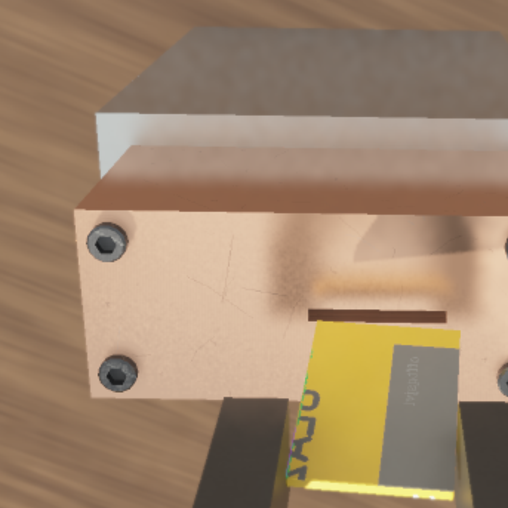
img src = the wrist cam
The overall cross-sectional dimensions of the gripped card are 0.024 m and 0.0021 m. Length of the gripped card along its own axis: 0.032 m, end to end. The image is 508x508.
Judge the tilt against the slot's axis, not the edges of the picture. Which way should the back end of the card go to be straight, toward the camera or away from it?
Toward the camera, by 18.6°.

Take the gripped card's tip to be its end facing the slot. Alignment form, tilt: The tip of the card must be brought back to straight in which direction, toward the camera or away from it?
The tip must be brought back 18.6° away from the camera.

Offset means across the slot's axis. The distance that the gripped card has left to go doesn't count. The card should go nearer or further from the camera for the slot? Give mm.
Further, 1 mm.

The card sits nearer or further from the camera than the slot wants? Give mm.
Nearer, 1 mm.

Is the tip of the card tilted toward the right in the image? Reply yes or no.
yes

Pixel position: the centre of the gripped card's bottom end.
(388, 329)

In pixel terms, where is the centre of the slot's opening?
(377, 316)

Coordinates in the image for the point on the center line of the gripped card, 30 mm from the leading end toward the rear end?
(370, 477)

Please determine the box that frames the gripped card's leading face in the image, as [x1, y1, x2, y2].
[317, 319, 460, 338]

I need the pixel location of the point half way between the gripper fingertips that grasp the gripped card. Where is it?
(373, 439)

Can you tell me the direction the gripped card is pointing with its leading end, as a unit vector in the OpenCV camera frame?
[0.10, -0.61, 0.78]

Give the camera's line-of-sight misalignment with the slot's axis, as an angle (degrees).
25.7°

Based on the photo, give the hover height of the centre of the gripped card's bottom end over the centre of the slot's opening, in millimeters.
7 mm

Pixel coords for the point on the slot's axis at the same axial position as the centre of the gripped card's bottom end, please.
(377, 335)

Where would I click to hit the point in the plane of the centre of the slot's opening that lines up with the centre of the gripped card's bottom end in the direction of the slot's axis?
(388, 310)

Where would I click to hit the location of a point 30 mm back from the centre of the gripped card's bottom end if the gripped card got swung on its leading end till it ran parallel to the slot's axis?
(389, 426)
